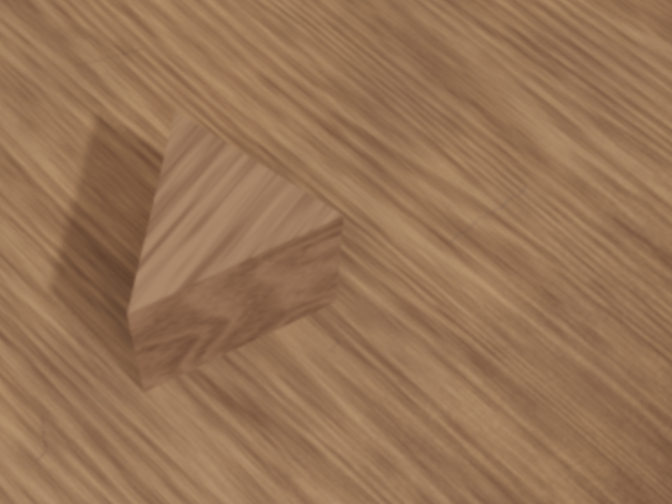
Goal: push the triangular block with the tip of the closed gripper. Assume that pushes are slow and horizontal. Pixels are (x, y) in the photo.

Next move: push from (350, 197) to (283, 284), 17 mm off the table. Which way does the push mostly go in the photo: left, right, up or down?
down

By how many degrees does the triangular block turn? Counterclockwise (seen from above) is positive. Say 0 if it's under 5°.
-39
